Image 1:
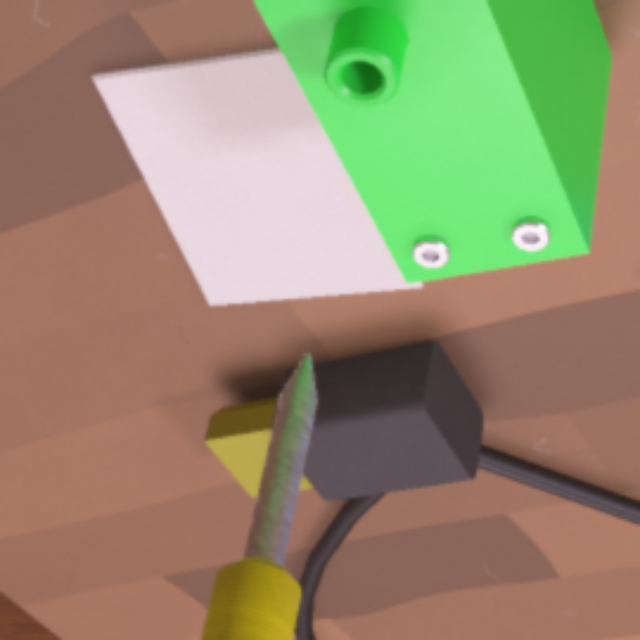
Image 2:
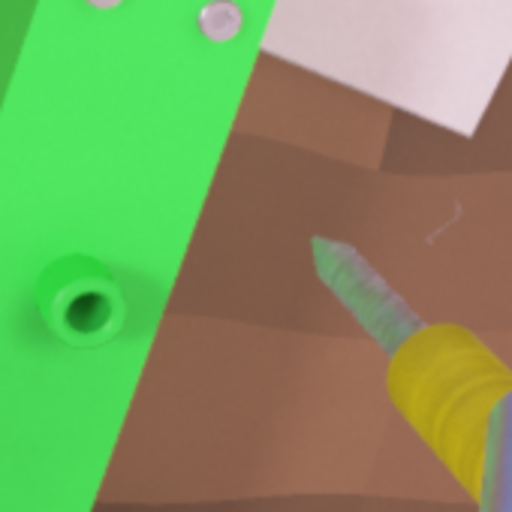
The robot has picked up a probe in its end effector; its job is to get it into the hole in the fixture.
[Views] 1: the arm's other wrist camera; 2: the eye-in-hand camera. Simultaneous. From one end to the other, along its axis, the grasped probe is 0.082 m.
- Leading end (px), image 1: (308, 355)
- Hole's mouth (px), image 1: (360, 80)
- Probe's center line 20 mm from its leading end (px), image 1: (276, 502)
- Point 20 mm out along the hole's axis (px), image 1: (329, 219)
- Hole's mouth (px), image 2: (90, 315)
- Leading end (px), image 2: (314, 238)
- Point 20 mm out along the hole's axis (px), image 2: (144, 398)
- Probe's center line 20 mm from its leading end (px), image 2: (391, 322)
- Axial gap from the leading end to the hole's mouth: 20.0 mm
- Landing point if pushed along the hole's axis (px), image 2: (248, 168)
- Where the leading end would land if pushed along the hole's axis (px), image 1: (337, 222)
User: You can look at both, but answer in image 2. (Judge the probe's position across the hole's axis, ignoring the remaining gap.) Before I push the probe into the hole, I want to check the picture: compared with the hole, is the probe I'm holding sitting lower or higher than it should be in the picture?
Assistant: higher
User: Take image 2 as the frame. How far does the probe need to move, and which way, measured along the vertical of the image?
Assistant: 12.8 mm toward the bottom
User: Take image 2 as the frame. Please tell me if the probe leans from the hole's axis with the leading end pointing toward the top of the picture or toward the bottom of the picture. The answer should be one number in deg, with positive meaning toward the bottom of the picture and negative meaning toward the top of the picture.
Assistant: 0
